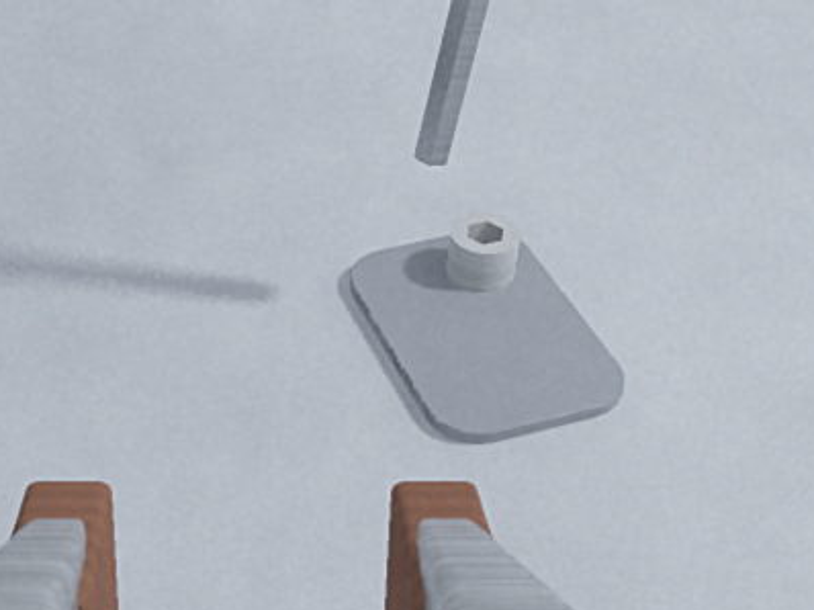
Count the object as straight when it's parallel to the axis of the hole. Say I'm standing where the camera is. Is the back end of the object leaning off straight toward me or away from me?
Away

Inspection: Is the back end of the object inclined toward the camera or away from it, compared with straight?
The back end is inclined 3° away from the camera.

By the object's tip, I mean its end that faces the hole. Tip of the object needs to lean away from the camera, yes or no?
Yes

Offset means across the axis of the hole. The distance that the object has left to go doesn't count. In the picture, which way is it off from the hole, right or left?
left

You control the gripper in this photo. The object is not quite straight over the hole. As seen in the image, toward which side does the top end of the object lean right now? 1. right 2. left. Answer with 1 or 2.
1

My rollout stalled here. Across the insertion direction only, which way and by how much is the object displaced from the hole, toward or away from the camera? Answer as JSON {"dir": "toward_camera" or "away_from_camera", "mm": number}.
{"dir": "toward_camera", "mm": 7.8}

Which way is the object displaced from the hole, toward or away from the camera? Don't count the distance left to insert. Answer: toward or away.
toward

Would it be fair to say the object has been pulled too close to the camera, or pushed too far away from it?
pulled
